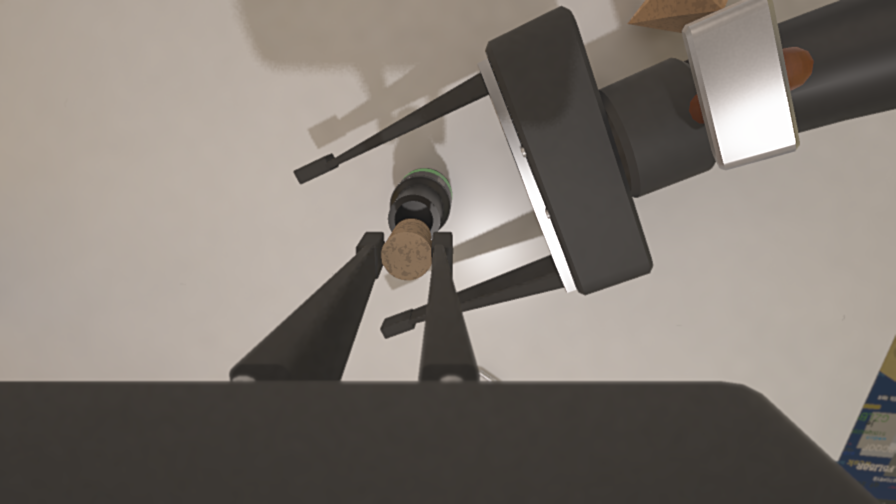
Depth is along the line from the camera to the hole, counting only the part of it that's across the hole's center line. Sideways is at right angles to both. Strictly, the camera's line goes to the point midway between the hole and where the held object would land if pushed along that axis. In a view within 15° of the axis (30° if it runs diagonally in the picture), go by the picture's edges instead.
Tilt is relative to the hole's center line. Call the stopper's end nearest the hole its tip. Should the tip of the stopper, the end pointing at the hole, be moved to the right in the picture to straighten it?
Yes
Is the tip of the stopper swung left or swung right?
It's swung left.
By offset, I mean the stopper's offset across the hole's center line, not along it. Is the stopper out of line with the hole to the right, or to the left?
right
